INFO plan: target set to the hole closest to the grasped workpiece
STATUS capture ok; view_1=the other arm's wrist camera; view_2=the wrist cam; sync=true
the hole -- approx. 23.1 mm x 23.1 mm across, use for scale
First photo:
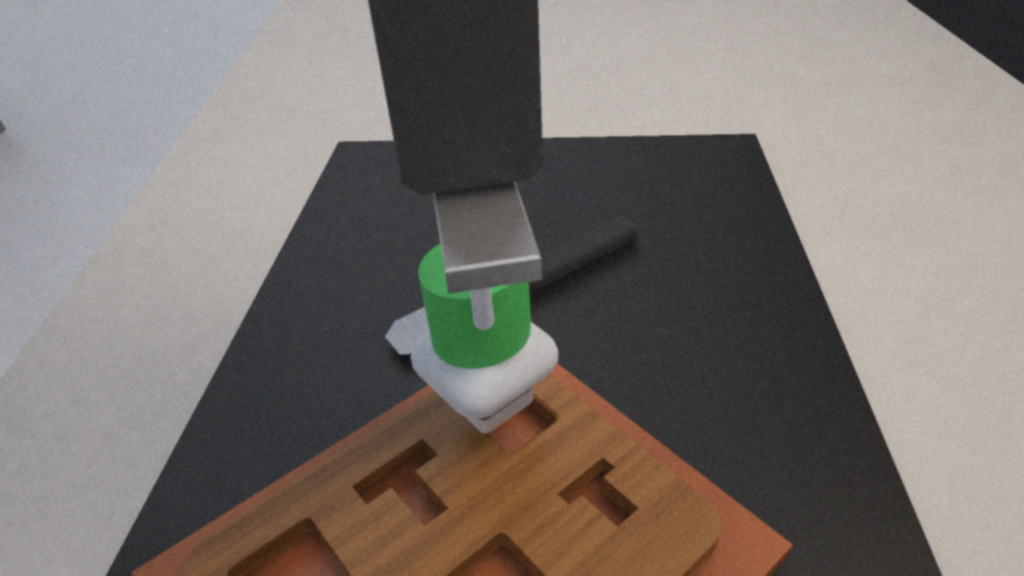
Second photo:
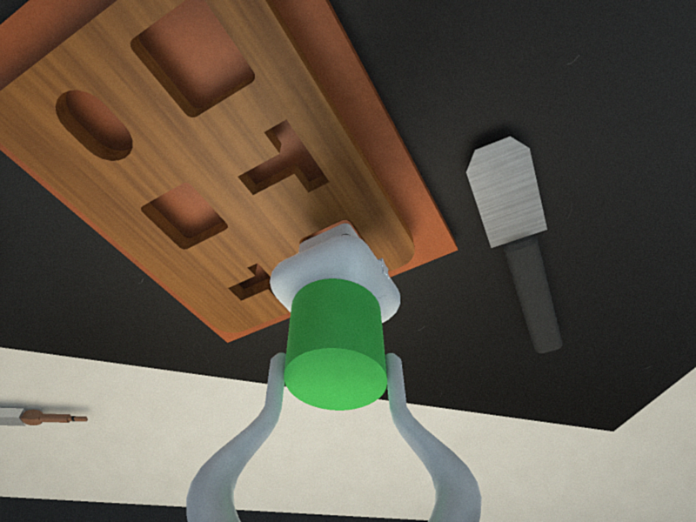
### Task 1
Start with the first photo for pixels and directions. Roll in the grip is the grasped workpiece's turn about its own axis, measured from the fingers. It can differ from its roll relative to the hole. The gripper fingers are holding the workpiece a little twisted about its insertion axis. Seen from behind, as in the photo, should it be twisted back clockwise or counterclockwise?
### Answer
Clockwise
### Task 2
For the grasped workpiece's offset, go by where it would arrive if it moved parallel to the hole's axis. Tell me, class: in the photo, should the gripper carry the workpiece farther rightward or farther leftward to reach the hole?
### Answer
It should carry it farther rightward.
